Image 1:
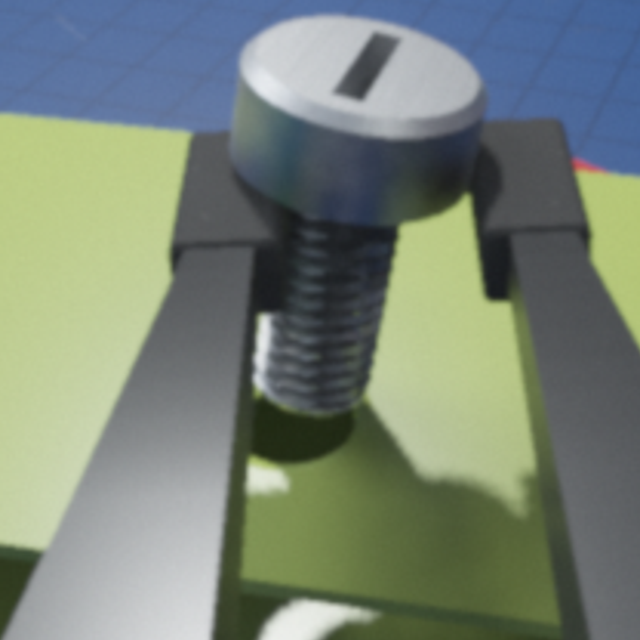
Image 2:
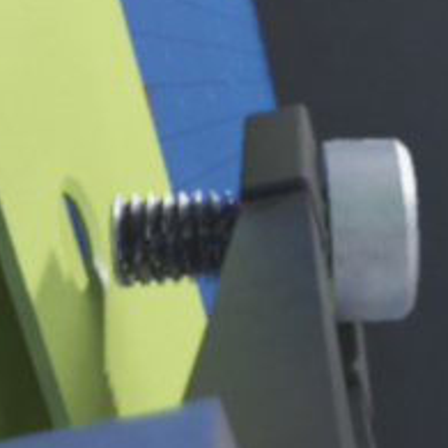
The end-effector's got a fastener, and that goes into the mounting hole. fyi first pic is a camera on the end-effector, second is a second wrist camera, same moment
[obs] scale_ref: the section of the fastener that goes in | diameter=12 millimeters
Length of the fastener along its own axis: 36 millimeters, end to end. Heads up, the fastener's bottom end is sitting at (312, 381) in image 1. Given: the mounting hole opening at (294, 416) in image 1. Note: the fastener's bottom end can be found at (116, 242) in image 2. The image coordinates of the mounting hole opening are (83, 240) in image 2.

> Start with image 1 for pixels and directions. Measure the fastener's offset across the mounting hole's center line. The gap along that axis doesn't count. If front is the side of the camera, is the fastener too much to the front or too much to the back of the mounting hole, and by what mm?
Too much to the back, 1 mm.
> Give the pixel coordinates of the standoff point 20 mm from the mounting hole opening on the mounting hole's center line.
(280, 254)
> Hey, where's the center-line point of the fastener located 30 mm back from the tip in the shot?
(358, 123)
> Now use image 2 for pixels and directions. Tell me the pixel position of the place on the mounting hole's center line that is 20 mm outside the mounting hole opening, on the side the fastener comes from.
(244, 206)
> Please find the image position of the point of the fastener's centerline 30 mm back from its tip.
(358, 231)
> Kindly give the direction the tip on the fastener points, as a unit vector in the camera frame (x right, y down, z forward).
[-0.99, 0.05, -0.12]
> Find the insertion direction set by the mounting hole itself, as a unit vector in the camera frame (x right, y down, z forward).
[-0.98, 0.21, 0.01]
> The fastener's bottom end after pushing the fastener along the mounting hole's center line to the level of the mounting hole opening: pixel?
(90, 248)
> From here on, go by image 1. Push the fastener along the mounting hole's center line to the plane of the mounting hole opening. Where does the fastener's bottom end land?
(314, 406)
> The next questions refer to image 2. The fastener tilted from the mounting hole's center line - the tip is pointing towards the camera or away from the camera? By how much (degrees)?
Towards, 6.9°
